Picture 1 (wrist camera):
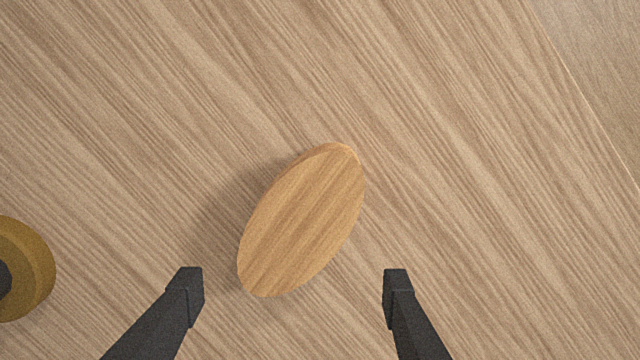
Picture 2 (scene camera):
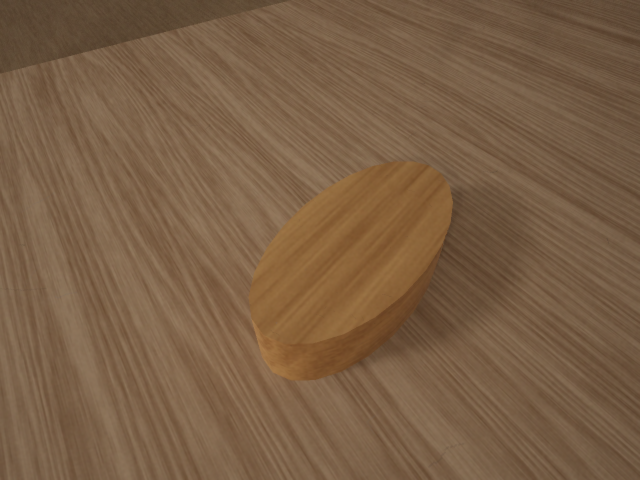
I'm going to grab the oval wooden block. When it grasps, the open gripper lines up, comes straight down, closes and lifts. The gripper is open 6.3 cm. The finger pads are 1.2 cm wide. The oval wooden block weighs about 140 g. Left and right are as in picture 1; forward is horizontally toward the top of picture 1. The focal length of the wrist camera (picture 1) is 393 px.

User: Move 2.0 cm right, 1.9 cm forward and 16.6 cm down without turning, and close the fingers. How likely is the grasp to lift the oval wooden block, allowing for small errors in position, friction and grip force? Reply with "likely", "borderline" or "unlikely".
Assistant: unlikely

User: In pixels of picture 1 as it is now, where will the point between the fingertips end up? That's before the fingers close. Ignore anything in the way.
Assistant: [336, 145]
